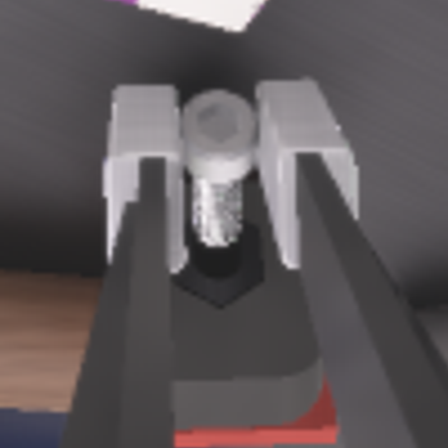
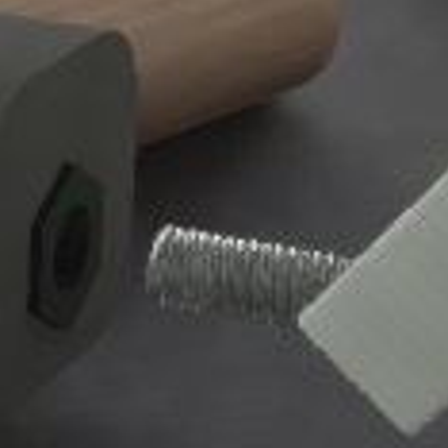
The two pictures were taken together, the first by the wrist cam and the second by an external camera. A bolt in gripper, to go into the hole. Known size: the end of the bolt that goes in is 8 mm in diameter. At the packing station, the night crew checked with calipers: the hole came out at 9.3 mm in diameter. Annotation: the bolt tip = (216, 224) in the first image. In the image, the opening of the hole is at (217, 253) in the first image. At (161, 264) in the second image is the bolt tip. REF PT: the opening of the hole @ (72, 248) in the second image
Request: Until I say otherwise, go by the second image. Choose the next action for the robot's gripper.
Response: It's lined up and straight, so guide it straight in.
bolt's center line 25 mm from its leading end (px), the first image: (218, 139)
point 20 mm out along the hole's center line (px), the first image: (219, 190)
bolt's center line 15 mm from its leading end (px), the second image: (305, 291)
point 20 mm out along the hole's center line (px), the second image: (261, 283)
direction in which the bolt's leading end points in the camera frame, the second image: [-0.87, -0.18, 0.46]
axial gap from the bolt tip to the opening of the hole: 9 mm
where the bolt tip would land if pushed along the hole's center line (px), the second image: (73, 248)
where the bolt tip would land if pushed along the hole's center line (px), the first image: (216, 252)
